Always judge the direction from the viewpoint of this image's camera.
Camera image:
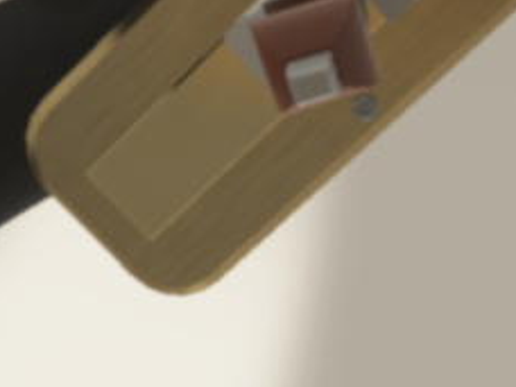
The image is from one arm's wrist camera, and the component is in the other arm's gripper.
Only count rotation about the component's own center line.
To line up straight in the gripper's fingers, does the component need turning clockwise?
No

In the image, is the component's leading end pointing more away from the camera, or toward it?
Toward
